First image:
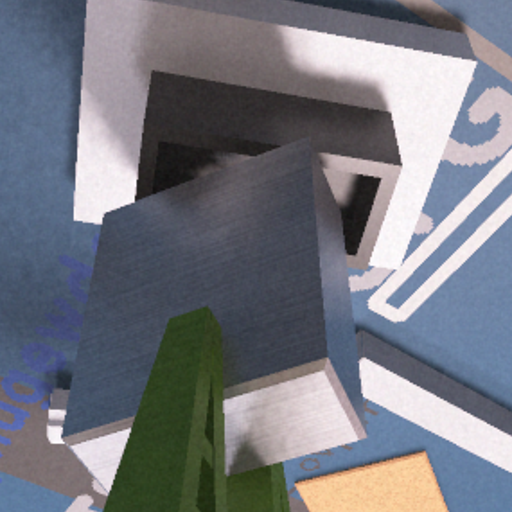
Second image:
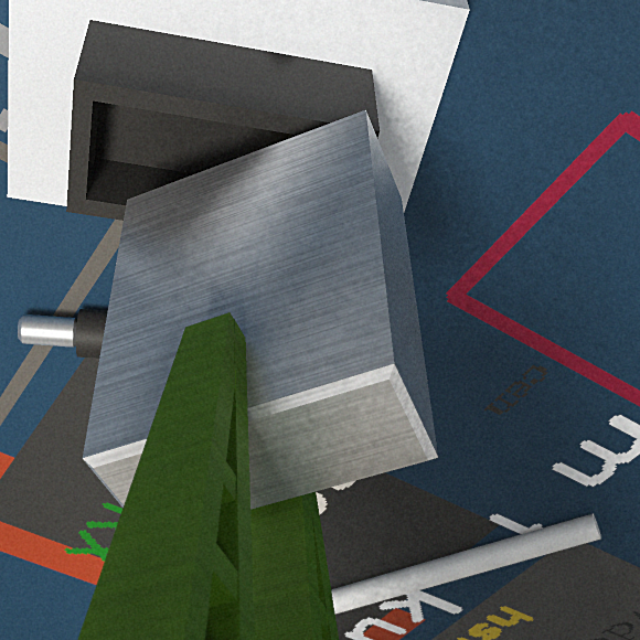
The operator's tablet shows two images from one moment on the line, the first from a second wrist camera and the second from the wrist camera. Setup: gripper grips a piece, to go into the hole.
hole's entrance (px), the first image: (262, 201)
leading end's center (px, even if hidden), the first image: (222, 209)
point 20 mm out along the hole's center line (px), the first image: (263, 277)
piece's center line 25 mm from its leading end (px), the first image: (218, 311)
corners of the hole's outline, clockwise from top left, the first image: (158, 140), (381, 177), (356, 255), (147, 223)
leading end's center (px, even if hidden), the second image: (264, 195)
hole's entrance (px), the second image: (218, 172)
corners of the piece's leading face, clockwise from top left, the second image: (136, 198), (361, 114), (392, 191), (178, 266)
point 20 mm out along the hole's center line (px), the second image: (212, 260)
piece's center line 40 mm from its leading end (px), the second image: (261, 399)
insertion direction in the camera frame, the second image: [0.00, -0.72, 0.70]
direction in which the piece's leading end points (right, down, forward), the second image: [0.00, -0.72, 0.70]
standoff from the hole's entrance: 4 mm
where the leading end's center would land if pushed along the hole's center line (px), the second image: (264, 179)
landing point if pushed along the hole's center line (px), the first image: (222, 195)

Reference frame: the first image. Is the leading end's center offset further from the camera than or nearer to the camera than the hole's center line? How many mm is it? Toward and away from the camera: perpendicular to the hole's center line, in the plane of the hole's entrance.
nearer, 1 mm

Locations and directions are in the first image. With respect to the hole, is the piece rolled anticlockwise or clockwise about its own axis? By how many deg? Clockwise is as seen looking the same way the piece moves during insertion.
anticlockwise, 34 degrees

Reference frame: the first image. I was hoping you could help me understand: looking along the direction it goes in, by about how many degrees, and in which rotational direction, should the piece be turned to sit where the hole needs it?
34° clockwise

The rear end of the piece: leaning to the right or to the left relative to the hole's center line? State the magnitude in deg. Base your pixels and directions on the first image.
0 degrees
